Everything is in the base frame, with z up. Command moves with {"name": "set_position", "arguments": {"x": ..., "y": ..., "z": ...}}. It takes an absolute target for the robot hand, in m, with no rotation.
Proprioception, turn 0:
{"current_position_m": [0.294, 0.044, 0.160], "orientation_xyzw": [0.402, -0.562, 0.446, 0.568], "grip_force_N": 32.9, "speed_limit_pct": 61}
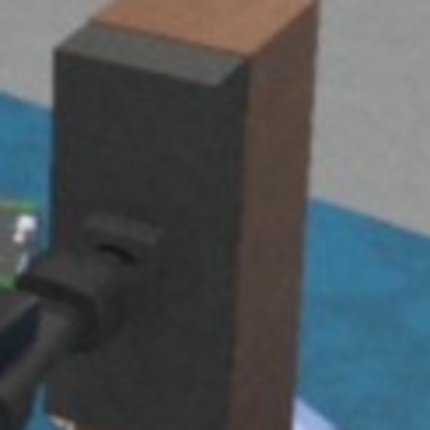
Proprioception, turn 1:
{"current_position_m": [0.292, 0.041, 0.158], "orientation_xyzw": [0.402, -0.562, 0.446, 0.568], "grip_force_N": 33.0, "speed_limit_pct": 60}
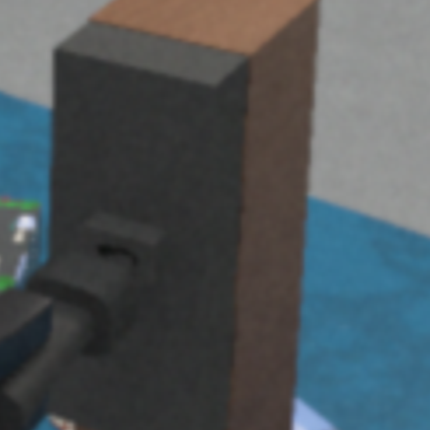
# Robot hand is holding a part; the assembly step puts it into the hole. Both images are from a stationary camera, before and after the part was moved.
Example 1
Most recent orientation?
[0.402, -0.562, 0.446, 0.568]

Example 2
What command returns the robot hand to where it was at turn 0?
{"name": "set_position", "arguments": {"x": 0.294, "y": 0.044, "z": 0.160}}

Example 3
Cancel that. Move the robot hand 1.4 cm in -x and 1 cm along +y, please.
{"name": "set_position", "arguments": {"x": 0.278, "y": 0.051, "z": 0.158}}
